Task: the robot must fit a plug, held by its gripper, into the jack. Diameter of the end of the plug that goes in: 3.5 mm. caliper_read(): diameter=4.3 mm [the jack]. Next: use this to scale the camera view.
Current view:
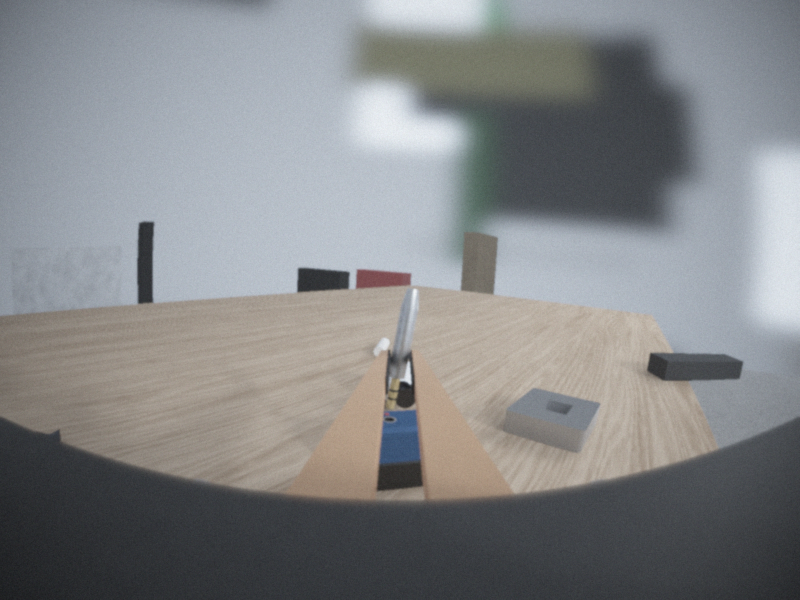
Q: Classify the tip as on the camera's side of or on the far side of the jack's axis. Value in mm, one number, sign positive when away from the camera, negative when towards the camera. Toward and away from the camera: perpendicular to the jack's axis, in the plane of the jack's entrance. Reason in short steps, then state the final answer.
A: Tip at (389, 408), jack at (389, 419)
Gap along the axis ≈ 7.6 mm
Pushed straight in, it lands at (389, 424)
Its miss has a component of 5.3 px towards the camera
Scale that way ≈ 1.03 px/mm
Offset = 5.3 / 1.03 = 5.1 mm
So: -5.1
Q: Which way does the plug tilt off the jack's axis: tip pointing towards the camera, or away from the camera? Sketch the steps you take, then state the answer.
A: If it were straight, the plug would be seen about 66° from end-on
It's seen about 70° from end-on
Its rear end leans 70 - 66 = 4° away from the camera, so its tip points towards the camera
So: towards
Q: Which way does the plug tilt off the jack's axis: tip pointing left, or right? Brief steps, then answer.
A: Tip at (389, 408)
30 mm back along its center line: (403, 337)
If it were straight, that would be at (393, 337)
The difference has a component of 10.0 px right
At about 2.57 px/mm, that's 10.0 / 2.57 = 3.9 mm
Its rear end leans asin(3.9 / 30) = 7° that way, so its tip points left
So: left
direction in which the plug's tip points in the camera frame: [-0.19, 0.98, 0.06]
